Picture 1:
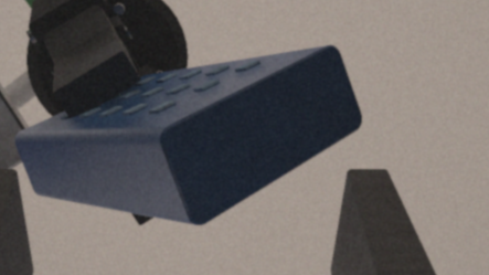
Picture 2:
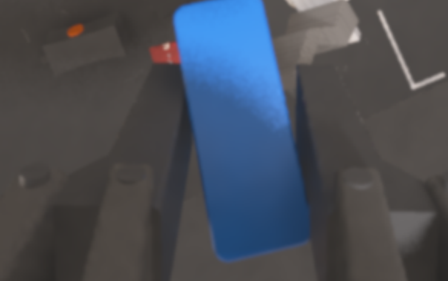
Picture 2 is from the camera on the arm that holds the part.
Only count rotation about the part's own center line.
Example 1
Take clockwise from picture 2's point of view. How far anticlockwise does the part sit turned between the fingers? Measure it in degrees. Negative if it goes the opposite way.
12.4
